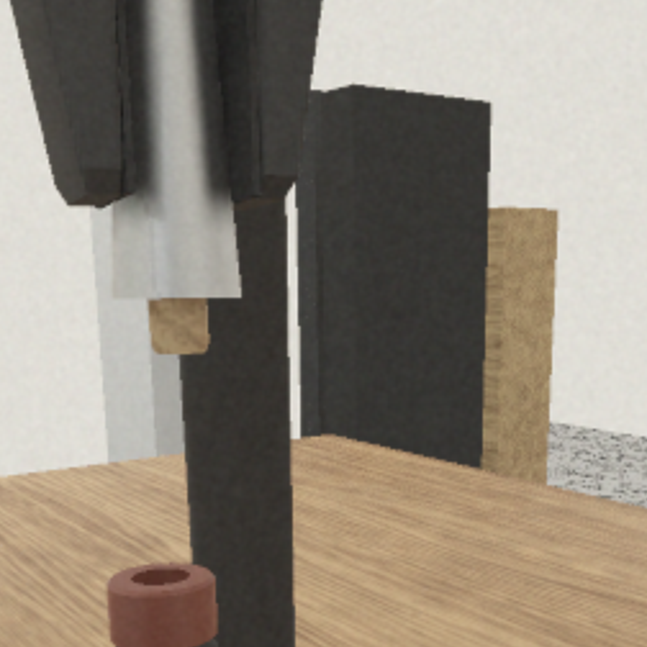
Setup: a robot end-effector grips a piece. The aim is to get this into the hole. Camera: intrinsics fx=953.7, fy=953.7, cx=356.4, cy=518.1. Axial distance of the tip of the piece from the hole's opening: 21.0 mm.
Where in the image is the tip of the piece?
(180, 352)
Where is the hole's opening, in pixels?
(160, 576)
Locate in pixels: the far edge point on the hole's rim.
(160, 568)
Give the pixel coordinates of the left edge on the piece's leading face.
(155, 353)
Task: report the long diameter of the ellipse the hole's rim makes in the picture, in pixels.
59
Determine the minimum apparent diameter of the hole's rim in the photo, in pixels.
16
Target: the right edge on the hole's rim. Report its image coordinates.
(190, 574)
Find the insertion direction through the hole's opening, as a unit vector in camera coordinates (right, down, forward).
[0.01, 0.97, 0.23]
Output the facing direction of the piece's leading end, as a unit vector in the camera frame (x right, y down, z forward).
[0.01, 0.97, 0.23]
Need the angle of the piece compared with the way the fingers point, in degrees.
0
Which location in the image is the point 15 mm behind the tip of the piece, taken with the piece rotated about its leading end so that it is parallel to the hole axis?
(170, 174)
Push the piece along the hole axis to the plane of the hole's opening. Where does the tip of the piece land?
(192, 579)
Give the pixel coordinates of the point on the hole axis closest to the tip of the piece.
(147, 352)
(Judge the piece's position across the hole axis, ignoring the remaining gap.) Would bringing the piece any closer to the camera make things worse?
Yes
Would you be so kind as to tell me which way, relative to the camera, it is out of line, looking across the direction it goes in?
Toward the camera
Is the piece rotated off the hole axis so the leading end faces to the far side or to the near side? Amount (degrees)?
0°
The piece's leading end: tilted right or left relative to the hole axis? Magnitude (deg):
0°
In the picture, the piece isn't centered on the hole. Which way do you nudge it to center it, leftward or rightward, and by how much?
Leftward, 2.9 mm
